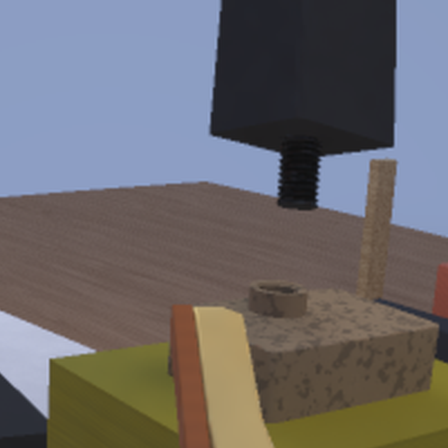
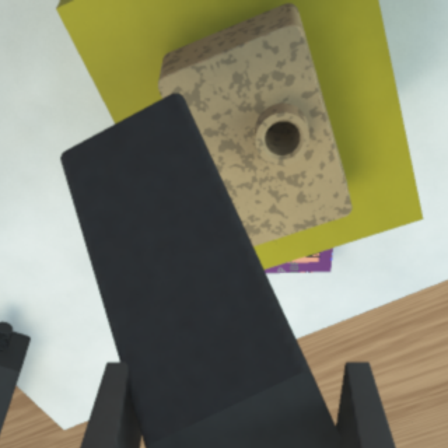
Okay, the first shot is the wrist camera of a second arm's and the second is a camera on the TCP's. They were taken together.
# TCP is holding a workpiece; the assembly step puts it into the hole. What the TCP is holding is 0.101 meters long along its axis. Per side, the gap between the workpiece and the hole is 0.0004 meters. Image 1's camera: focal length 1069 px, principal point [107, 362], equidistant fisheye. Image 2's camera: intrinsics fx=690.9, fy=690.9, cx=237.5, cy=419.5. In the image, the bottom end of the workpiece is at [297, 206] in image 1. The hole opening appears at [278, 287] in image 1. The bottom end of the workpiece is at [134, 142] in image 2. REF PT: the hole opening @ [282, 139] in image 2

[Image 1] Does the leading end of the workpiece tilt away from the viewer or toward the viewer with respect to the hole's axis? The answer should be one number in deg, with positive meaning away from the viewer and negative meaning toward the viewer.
-18
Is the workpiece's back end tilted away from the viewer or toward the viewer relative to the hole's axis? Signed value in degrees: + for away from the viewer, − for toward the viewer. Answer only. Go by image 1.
18
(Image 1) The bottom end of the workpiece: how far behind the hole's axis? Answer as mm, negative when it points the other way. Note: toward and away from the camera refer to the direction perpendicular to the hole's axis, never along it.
-42.3
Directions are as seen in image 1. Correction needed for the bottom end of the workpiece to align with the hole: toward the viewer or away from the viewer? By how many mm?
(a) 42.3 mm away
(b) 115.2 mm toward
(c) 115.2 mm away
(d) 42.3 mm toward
a
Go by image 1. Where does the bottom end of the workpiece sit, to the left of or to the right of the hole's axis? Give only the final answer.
Right
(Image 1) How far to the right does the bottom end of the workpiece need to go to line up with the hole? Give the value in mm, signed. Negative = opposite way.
-2.7
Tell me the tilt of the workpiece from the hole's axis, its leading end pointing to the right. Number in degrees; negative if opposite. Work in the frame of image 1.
1
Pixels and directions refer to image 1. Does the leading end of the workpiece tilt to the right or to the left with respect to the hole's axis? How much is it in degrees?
Right, 1°
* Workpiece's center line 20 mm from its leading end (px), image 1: [302, 122]
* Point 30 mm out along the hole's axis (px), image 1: [288, 179]
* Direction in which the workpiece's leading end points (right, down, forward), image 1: [-0.08, 1.00, 0.01]
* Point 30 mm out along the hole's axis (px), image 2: [287, 190]
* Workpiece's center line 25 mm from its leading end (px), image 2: [156, 198]
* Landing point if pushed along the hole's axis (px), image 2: [145, 94]
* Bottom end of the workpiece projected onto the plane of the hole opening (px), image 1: [285, 329]
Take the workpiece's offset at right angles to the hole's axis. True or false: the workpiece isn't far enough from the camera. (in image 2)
True
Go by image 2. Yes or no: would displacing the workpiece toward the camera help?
No
